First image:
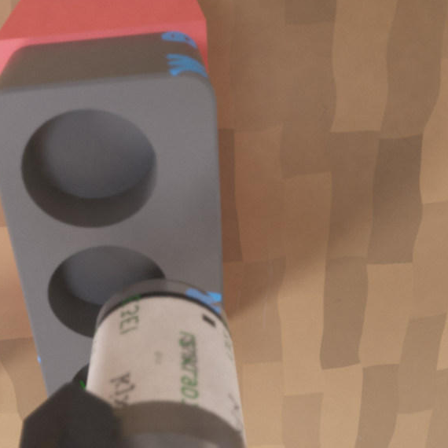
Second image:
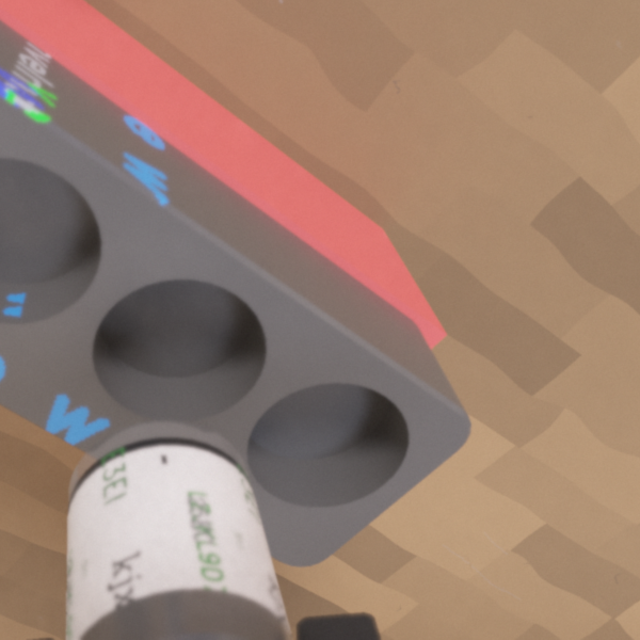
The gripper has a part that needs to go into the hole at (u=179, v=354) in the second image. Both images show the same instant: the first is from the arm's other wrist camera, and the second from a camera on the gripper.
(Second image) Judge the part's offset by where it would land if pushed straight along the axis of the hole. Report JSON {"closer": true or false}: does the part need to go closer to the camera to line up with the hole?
{"closer": true}
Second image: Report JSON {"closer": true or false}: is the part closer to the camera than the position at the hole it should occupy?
{"closer": false}
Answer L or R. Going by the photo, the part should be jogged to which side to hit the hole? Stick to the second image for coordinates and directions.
R
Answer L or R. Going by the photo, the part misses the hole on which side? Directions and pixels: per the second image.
L
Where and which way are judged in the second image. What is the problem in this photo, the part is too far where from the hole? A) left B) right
A
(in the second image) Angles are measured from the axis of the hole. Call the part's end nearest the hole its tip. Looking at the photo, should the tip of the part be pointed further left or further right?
It should be pointed further right.
